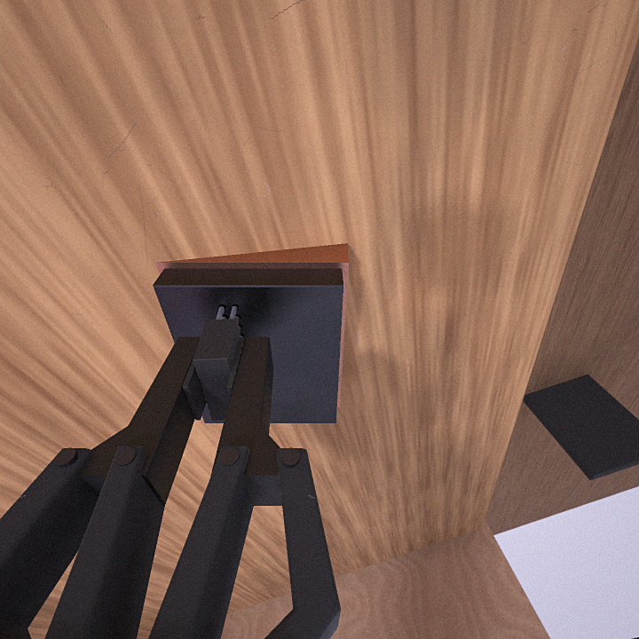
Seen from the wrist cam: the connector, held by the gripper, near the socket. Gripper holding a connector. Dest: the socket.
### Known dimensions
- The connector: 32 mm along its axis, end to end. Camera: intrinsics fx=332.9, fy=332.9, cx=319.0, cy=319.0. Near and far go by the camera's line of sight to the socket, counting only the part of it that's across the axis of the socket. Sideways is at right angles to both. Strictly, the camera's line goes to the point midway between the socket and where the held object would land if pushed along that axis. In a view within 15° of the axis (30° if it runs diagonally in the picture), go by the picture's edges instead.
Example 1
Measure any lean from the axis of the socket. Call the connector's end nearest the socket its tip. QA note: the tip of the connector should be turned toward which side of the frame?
Right
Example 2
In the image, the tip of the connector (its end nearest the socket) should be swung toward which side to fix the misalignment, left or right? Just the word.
right
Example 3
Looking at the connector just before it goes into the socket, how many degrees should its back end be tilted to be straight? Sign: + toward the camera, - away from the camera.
-3°
